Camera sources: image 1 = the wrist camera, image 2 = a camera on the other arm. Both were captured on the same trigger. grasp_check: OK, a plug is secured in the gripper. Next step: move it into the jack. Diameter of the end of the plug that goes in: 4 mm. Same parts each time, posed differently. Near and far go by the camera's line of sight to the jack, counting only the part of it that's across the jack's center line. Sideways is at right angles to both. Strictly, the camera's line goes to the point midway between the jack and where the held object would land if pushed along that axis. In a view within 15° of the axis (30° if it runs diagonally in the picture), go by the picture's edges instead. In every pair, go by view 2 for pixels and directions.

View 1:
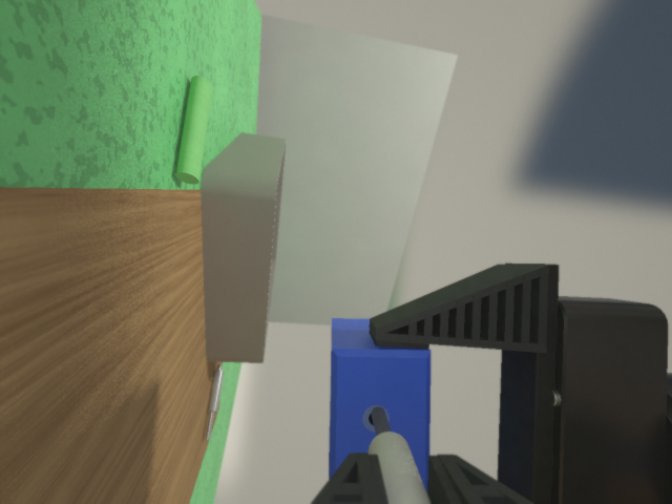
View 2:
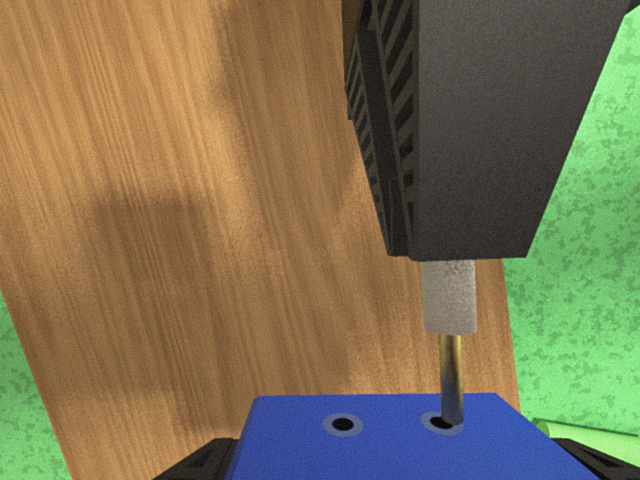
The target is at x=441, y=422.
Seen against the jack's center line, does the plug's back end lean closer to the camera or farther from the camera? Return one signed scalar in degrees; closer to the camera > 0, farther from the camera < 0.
1
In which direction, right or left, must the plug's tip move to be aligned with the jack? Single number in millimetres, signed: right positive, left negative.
-2.0

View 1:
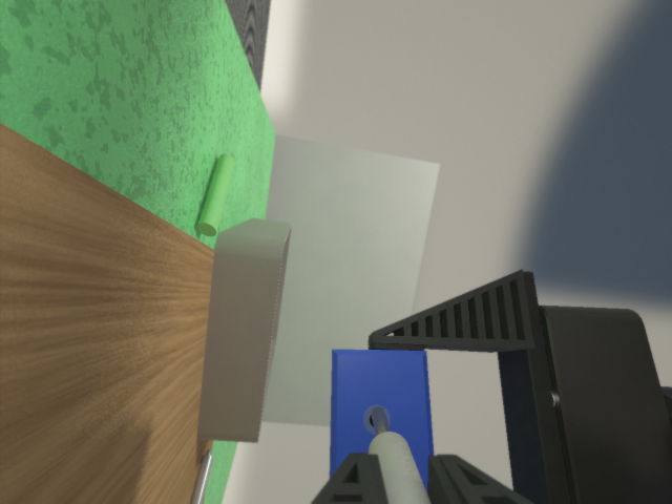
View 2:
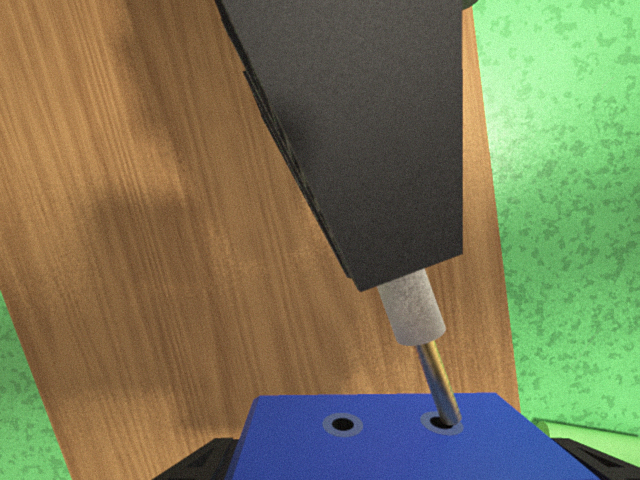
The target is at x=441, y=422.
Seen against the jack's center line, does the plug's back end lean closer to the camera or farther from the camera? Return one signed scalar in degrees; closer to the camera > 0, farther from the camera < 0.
9
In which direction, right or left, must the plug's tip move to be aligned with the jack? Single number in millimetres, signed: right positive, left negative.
-1.9

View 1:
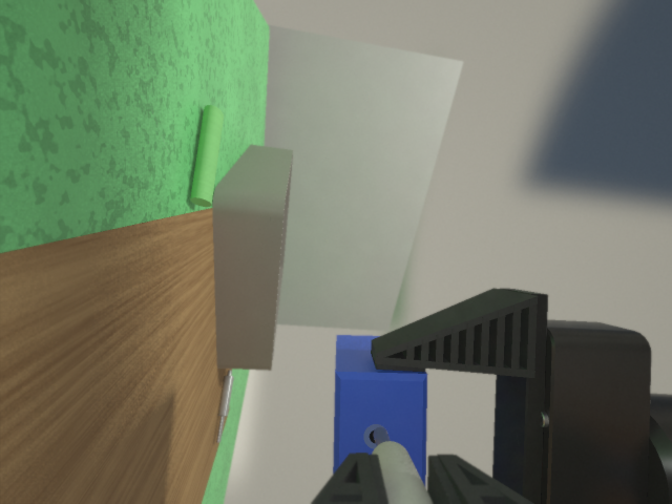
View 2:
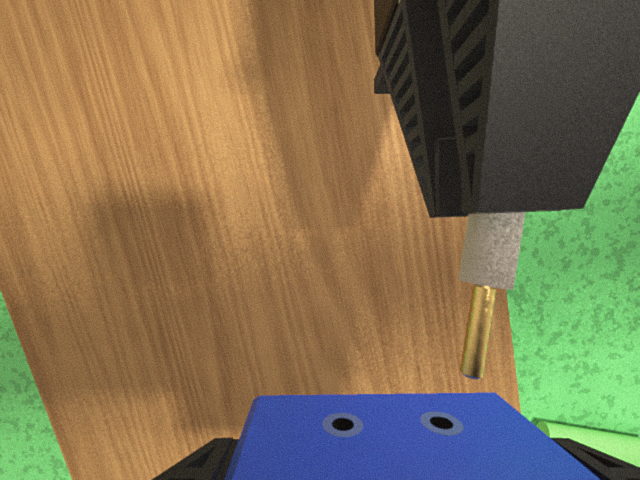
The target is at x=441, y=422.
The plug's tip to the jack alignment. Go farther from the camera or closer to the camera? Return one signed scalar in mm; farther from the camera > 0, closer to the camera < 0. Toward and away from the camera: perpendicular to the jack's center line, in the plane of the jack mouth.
-2.4
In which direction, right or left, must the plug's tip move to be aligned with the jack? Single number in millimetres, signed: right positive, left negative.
-5.1

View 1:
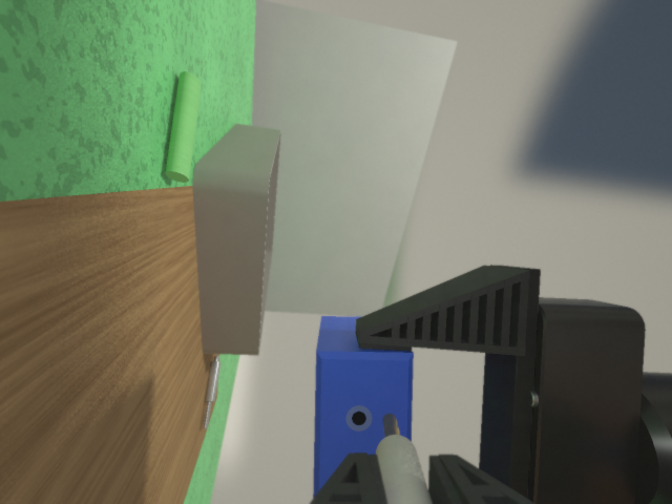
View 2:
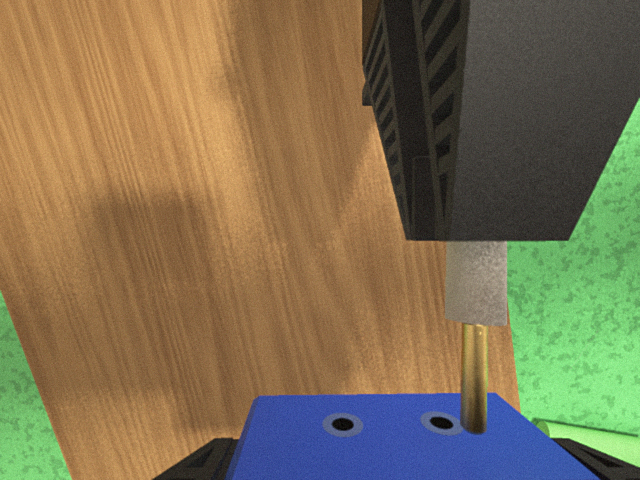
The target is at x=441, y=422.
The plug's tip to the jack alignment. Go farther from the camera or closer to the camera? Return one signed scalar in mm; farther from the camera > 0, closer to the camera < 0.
6.8
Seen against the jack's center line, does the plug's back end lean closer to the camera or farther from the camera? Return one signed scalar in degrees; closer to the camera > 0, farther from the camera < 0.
-6
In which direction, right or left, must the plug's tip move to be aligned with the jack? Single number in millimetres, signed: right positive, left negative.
-5.2
